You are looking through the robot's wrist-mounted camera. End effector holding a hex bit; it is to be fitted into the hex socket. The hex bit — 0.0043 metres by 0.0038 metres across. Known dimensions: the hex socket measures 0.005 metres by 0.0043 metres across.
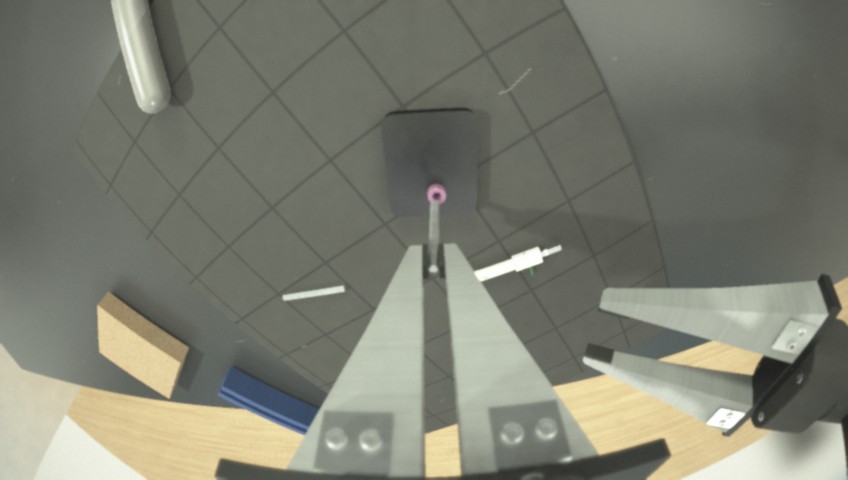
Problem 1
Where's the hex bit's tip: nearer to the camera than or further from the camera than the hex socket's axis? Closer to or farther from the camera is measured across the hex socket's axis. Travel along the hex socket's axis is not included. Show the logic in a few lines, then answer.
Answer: Tip at (434,203), hex socket at (436,196)
Gap along the axis ≈ 1.8 mm
Pushed straight in, it lands at (434,201)
Its miss has a component of 4.5 px further from the camera
Scale that way ≈ 1.77 px/mm
Offset = 4.5 / 1.77 = 2.5 mm
So: further
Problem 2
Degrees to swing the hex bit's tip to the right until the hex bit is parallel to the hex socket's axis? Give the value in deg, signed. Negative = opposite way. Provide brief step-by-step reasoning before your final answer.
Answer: Tip at (434,203)
30 mm back along its center line: (433,242)
If it were straight, that would be at (436,234)
The difference has a component of 3.8 px to the left
At about 2.3 px/mm, that's 3.8 / 2.3 = 1.7 mm
Its tail end leans asin(1.7 / 30) = 3° that way, so its tip points to the right
So: -3
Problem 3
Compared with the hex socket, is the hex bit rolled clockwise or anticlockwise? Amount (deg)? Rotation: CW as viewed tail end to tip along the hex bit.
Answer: Unclear from this view: probably between 27 degrees clockwise and 4 degrees anticlockwise. A closer look or another angle would help.
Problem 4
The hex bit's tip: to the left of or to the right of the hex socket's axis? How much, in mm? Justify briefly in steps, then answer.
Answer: Tip at (434,203), hex socket at (436,196)
Gap along the axis ≈ 1.8 mm
Pushed straight in, it lands at (434,201)
Its miss has a component of 2.8 px to the left
Scale that way ≈ 1.98 px/mm
Offset = 2.8 / 1.98 = 1.4 mm
So: 1.4 mm left
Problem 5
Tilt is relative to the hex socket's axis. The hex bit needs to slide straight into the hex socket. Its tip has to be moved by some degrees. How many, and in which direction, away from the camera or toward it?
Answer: 8 degrees, away from the camera.
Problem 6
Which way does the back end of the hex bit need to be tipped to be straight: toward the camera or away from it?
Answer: The back end needs to be tipped toward the camera.
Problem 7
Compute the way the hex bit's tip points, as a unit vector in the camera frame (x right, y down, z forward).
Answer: [0.03, -0.65, 0.76]
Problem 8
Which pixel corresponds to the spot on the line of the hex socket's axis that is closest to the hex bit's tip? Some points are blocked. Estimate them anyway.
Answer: (437,198)
